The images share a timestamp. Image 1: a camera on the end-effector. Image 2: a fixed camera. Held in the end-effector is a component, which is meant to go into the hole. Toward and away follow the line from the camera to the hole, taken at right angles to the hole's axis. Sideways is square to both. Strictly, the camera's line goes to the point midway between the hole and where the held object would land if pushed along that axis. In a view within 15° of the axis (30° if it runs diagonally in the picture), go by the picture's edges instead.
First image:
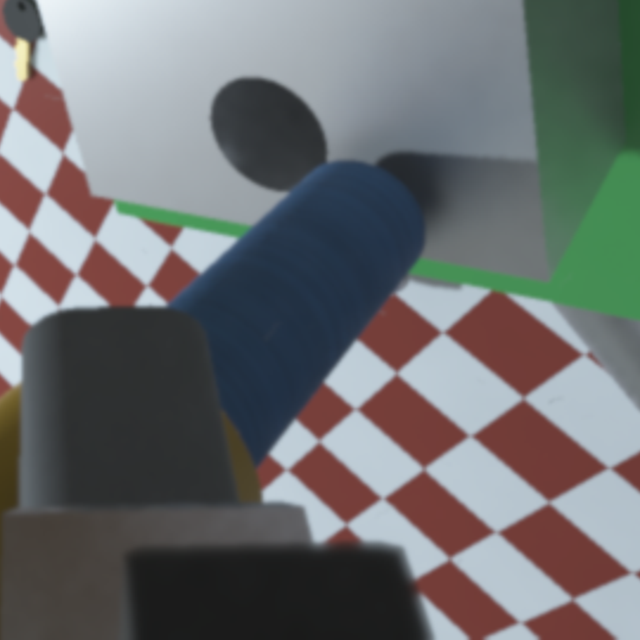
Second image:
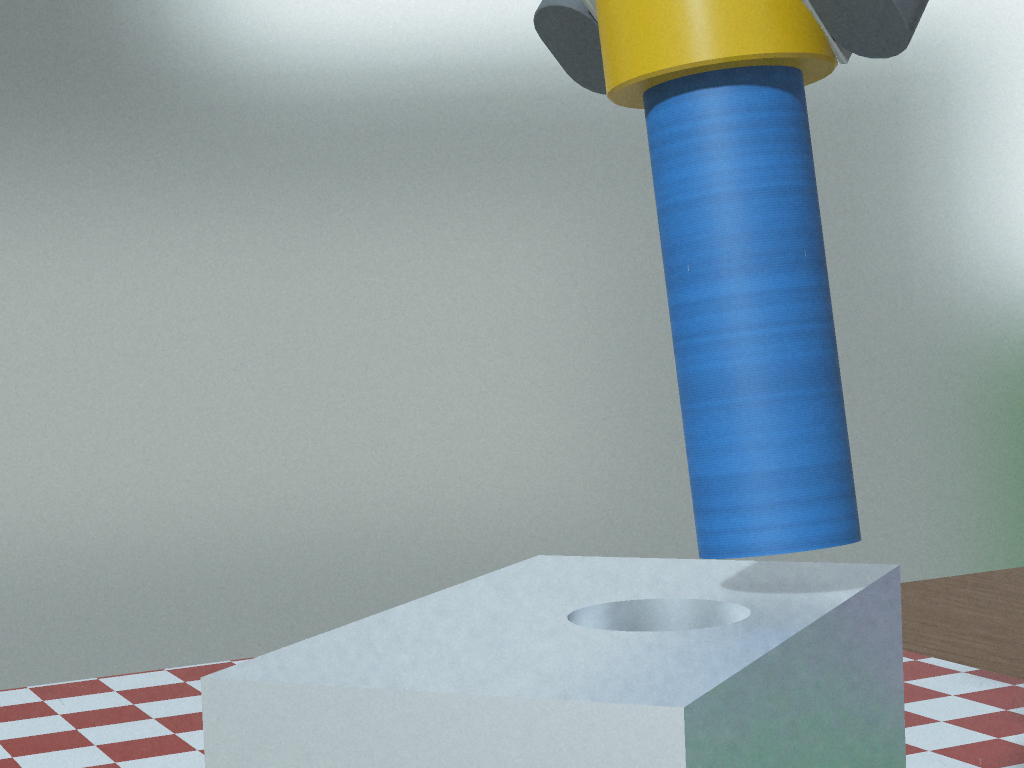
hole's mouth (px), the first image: (266, 135)
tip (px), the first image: (359, 220)
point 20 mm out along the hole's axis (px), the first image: (204, 194)
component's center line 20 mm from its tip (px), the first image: (303, 280)
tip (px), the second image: (779, 548)
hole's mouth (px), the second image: (658, 614)
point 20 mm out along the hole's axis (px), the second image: (652, 451)
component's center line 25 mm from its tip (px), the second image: (756, 355)
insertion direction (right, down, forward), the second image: [0.04, 1.00, 0.05]
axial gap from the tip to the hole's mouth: 6 mm
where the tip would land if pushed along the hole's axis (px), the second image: (781, 592)
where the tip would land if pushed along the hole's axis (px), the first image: (374, 201)
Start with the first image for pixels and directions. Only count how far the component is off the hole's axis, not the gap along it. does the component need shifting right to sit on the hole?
no
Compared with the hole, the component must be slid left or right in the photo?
Left
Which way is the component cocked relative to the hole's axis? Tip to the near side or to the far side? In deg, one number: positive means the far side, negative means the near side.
6.4
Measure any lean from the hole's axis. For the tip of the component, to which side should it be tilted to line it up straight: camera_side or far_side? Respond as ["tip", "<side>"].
["tip", "camera_side"]
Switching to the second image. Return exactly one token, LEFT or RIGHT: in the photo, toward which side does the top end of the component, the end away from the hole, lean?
LEFT
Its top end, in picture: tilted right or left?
left
